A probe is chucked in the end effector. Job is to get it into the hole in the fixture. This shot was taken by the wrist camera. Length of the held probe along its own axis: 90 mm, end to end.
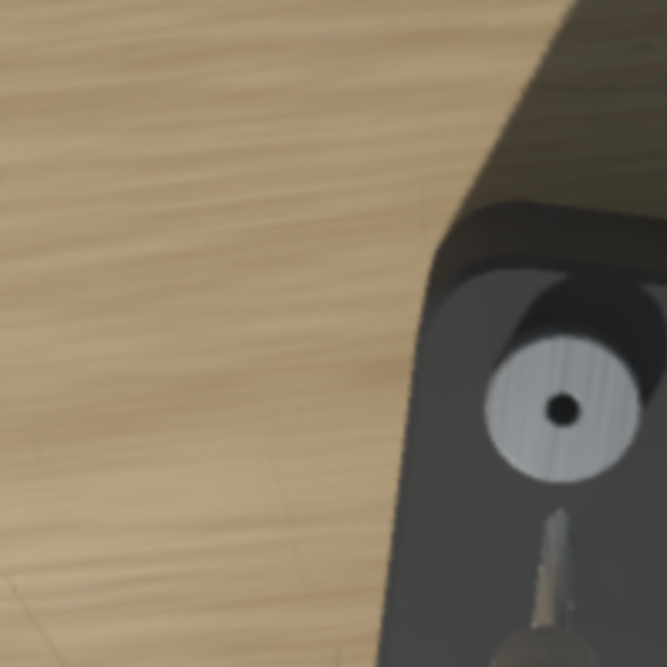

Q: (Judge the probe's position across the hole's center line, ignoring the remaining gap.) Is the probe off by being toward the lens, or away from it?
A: Away from the lens, 5.1 mm.
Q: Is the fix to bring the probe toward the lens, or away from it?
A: Toward the lens, 5.1 mm.
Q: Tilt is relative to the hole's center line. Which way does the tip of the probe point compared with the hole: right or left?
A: Right
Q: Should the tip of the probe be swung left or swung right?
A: It should be swung left.
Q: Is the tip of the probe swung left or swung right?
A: It's swung right.
